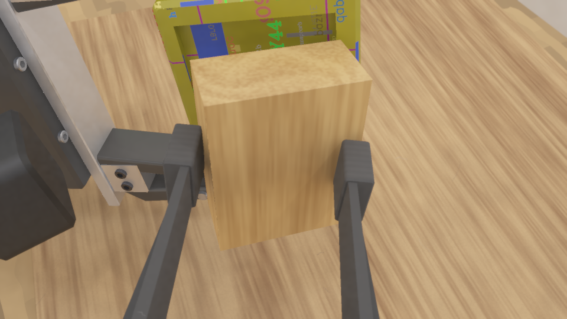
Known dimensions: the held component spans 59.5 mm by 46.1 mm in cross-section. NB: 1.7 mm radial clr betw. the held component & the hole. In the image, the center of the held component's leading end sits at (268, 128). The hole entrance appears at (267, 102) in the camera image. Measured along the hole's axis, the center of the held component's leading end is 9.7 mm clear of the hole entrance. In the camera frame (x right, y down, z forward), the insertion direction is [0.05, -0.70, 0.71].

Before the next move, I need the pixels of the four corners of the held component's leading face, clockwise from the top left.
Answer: (189, 60), (340, 39), (325, 177), (207, 202)

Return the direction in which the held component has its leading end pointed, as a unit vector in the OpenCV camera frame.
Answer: [-0.29, -0.65, 0.70]

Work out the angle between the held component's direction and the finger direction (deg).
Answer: 19.9°

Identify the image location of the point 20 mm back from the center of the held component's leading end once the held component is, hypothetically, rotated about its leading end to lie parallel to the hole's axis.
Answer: (263, 171)

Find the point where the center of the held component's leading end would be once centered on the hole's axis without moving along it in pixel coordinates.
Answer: (265, 120)

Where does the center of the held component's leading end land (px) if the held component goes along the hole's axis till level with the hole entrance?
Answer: (270, 110)

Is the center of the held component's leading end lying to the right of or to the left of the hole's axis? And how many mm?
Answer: Right, 1.3 mm

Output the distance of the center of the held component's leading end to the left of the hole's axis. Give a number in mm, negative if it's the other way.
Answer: -1.3

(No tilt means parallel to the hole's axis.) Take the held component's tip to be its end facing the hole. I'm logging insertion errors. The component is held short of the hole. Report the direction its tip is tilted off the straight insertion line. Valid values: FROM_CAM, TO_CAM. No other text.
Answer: FROM_CAM

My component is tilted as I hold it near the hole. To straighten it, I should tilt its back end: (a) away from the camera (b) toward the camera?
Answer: a

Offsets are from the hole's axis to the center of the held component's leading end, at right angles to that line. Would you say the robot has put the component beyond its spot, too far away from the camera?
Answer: Yes

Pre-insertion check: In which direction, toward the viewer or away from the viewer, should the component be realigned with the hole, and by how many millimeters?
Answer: Toward the viewer, 3.3 mm

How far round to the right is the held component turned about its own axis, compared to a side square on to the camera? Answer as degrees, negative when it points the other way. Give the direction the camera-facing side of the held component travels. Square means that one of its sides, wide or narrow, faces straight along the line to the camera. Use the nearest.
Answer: +18.7

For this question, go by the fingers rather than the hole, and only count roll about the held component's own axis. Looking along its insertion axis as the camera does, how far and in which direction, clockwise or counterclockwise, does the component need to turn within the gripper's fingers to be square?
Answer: It needs to turn 4.1° clockwise in the fingers.

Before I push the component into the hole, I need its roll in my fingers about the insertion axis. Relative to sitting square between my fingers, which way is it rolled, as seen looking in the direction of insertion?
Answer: Counterclockwise

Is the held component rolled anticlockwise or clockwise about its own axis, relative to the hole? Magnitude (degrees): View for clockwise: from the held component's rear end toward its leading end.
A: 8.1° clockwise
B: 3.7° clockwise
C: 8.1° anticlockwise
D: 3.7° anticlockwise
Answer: A

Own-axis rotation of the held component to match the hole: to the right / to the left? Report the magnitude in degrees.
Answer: Left, 8.1°
